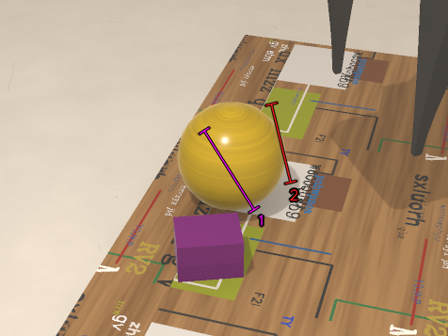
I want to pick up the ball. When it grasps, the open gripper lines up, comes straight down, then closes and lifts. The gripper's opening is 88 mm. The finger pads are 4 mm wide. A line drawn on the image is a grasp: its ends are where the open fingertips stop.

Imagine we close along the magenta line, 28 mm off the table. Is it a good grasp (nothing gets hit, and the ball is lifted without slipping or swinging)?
Yes
